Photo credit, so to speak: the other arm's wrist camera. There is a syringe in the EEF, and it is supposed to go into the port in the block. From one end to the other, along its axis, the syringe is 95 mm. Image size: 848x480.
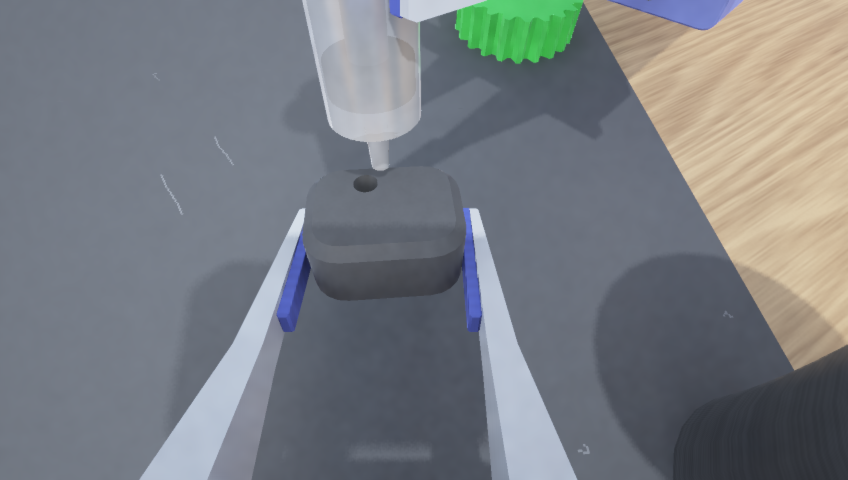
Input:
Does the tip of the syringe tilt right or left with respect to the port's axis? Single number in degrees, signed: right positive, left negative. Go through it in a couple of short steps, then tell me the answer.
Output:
Tip at (380, 165)
30 mm back along its center line: (363, 14)
If it were straight, that would be at (367, 15)
The difference has a component of 3.5 px left
At about 6.51 px/mm, that's 3.5 / 6.51 = 0.5 mm
Its back end leans asin(0.5 / 30) = 1° that way, so its tip points right
Answer: 1

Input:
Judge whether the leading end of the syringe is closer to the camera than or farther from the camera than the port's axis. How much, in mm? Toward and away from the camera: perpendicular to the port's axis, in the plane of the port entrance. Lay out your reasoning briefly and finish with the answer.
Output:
Tip at (380, 165), port at (365, 183)
Gap along the axis ≈ 3.7 mm
Pushed straight in, it lands at (381, 178)
Its miss has a component of 3.8 px farther from the camera
Scale that way ≈ 3.21 px/mm
Offset = 3.8 / 3.21 = 1.2 mm
Answer: Farther, 1.2 mm

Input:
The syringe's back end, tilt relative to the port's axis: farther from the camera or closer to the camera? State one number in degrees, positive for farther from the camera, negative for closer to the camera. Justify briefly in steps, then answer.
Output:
Tip at (380, 165)
30 mm back along its center line: (363, 14)
If it were straight, that would be at (367, 15)
The difference has a component of 1.9 px farther from the camera
At about 2.89 px/mm, that's 1.9 / 2.89 = 0.7 mm
Its back end leans asin(0.7 / 30) = 1° that way, so its tip points closer to the camera
Answer: 1

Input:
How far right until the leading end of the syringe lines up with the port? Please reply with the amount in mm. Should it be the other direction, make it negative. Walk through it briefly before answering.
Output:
Tip at (380, 165), port at (365, 183)
Gap along the axis ≈ 3.7 mm
Pushed straight in, it lands at (381, 178)
Its miss has a component of 16.7 px right
Scale that way ≈ 4.69 px/mm
Offset = 16.7 / 4.69 = 3.6 mm
Answer: -3.6

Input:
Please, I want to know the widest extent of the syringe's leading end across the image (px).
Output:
17 px

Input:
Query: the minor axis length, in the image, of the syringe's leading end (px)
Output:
11 px

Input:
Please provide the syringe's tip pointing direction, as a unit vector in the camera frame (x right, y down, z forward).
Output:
[0.01, 0.64, 0.77]
